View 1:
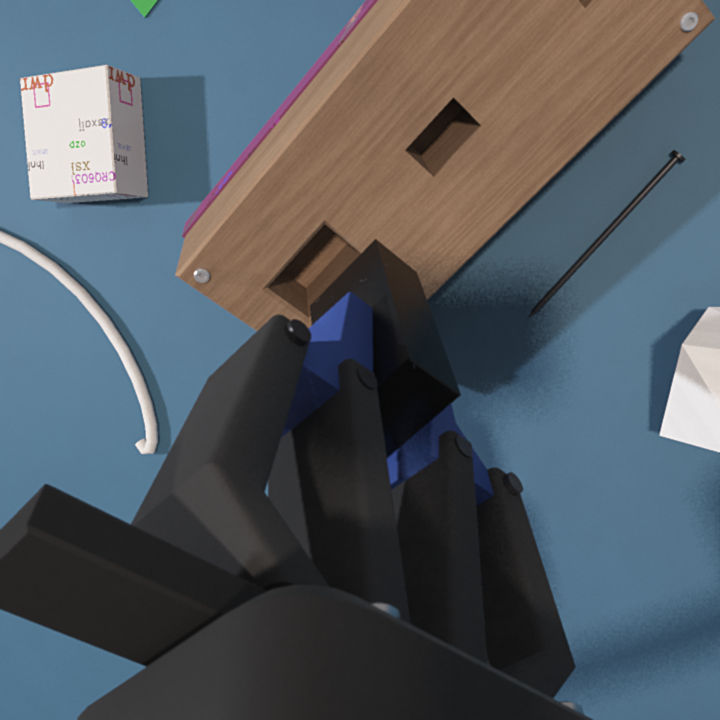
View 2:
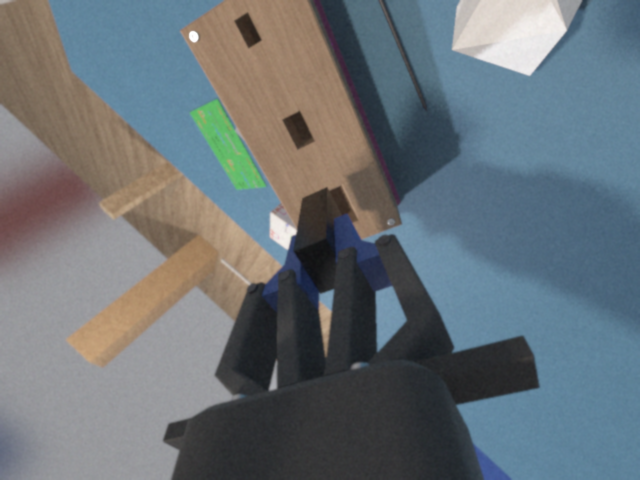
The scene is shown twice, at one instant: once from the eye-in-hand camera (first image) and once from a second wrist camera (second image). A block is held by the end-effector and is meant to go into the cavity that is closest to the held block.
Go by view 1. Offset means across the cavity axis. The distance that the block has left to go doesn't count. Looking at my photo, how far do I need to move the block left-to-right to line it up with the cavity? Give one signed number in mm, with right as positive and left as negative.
-11 mm

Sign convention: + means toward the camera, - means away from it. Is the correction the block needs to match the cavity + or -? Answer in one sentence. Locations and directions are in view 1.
The correction is -.

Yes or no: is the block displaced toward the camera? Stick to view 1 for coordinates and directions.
Yes

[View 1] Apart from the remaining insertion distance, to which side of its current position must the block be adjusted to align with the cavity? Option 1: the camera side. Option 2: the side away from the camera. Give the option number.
2

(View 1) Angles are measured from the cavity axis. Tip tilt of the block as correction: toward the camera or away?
As correction, the tip should be tilted 3° away from the camera.

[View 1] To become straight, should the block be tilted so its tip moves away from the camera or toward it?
It should be tilted so its tip moves away from the camera.

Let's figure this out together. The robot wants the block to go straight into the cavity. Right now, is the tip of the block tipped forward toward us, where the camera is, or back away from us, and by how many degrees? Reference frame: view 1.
Forward toward us, 3 degrees.
